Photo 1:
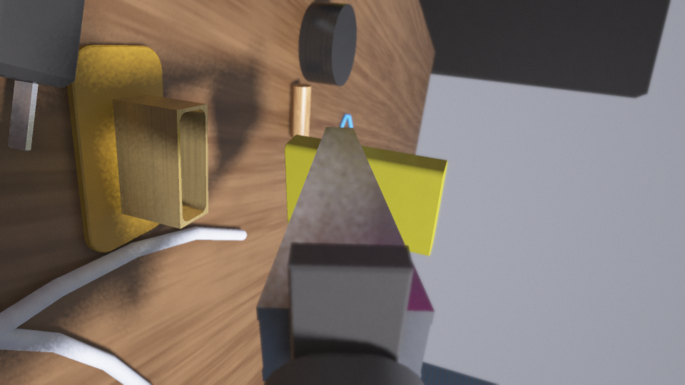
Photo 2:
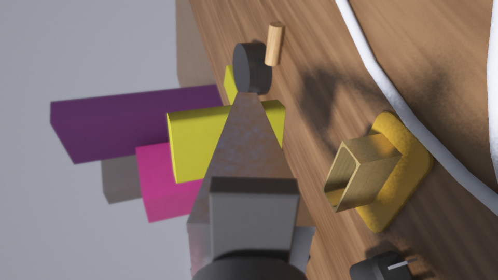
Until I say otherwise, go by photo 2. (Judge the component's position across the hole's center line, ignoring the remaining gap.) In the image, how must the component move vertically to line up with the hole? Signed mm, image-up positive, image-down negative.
-32.7 mm

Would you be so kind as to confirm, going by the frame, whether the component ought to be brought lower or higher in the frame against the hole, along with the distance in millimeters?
Lower, 32.7 mm

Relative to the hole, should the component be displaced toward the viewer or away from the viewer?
Toward the viewer

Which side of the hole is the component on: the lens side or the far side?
the far side

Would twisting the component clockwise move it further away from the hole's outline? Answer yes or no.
No

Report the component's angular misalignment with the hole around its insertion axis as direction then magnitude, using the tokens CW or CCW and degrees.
CCW 12

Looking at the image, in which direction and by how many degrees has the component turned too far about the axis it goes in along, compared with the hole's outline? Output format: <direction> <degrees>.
counterclockwise 12
